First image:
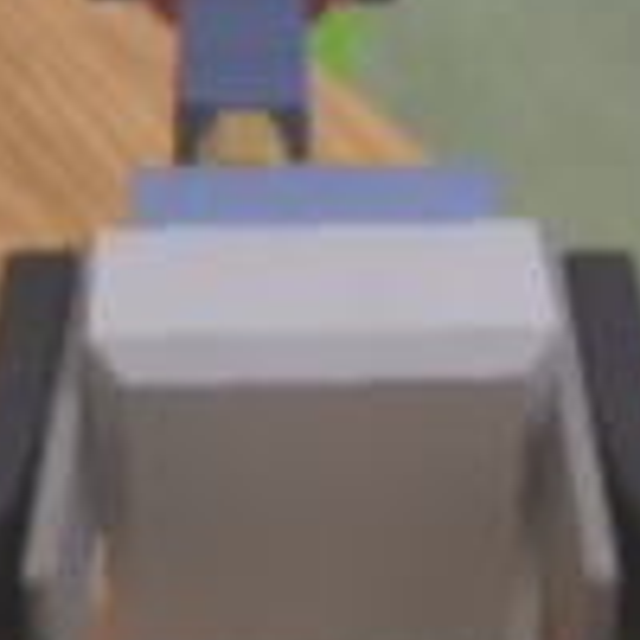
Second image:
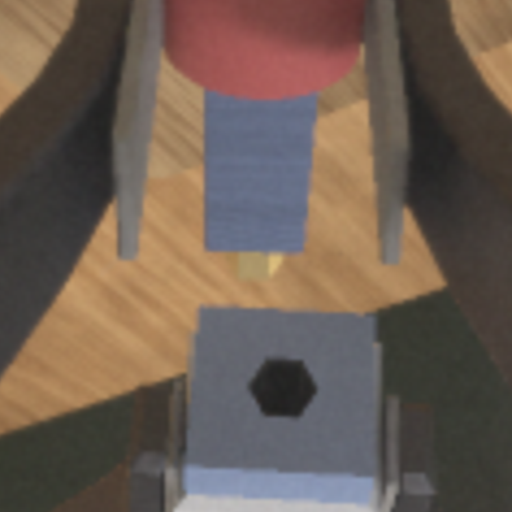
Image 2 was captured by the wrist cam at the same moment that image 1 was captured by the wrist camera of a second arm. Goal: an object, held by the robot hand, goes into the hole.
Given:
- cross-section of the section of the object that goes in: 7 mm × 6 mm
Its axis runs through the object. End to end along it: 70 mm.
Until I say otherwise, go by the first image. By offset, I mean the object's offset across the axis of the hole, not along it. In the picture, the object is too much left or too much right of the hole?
Too much left
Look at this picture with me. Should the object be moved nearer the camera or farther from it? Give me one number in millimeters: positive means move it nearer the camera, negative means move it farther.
+4.1 mm
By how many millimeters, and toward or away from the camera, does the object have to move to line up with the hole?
4.1 mm toward the camera.
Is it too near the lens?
No
